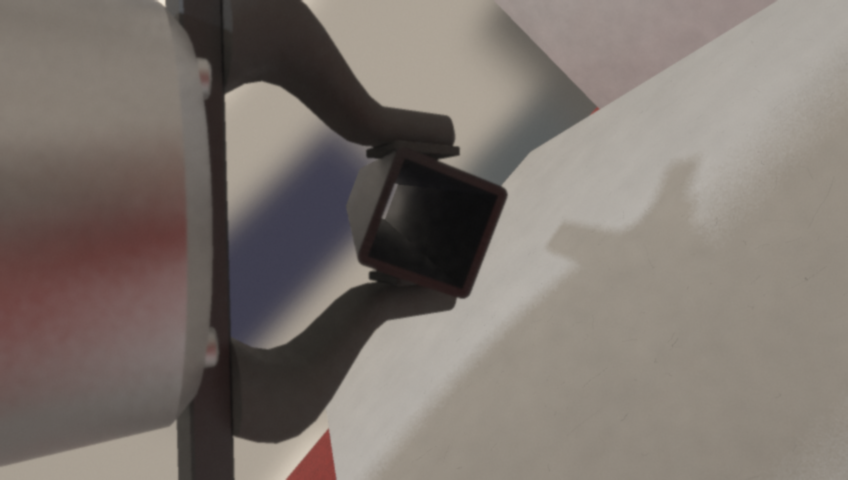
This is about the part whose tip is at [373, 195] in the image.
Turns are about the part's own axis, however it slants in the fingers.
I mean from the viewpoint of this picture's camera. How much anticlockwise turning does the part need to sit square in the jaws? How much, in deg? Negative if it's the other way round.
+21
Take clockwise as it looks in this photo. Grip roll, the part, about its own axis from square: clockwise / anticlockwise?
Clockwise
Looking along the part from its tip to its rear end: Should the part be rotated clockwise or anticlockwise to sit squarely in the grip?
Clockwise
